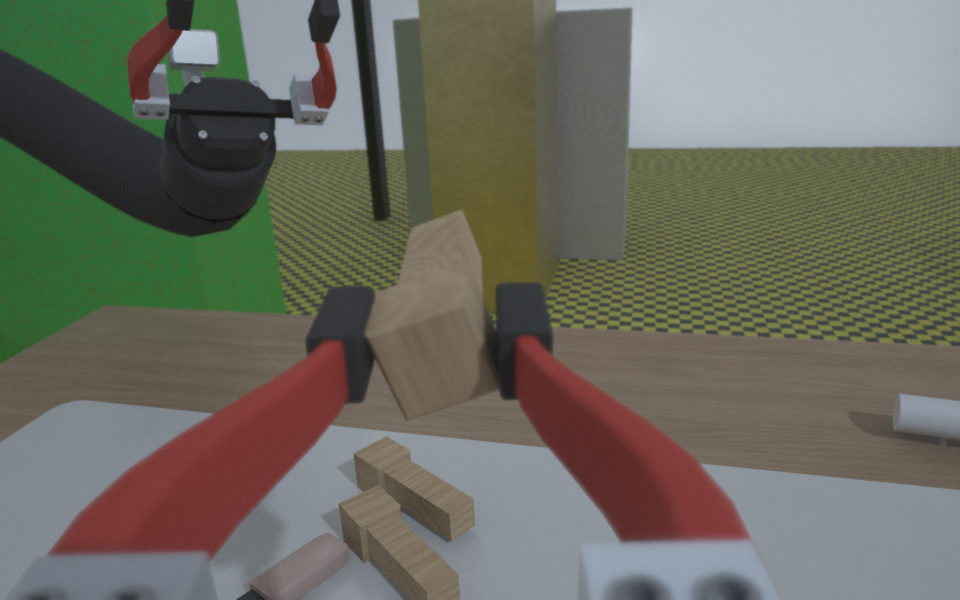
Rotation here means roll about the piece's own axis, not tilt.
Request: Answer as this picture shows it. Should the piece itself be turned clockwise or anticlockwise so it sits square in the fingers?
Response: clockwise
